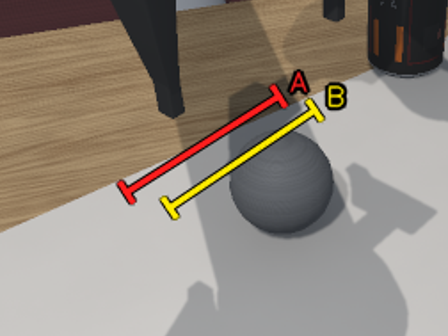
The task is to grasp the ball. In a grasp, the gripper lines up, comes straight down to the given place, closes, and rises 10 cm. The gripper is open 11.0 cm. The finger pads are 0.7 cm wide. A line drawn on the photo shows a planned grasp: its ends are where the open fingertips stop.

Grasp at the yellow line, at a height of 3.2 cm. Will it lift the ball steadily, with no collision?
No
